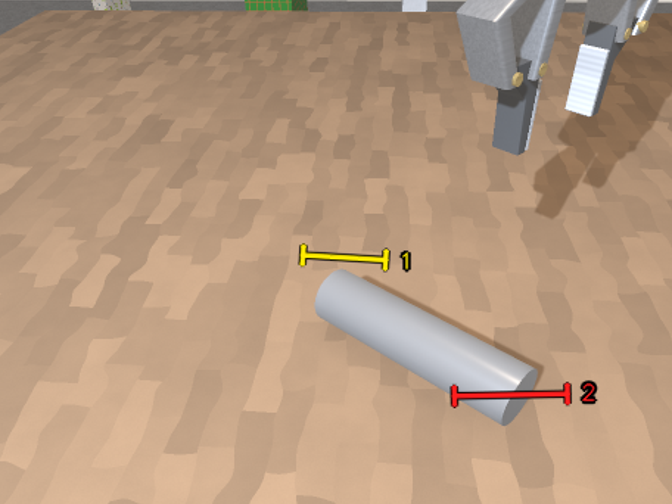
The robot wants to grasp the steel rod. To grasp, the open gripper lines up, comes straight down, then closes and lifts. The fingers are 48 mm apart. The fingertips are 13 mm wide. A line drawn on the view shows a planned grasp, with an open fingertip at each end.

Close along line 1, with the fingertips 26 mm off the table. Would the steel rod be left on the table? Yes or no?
Yes
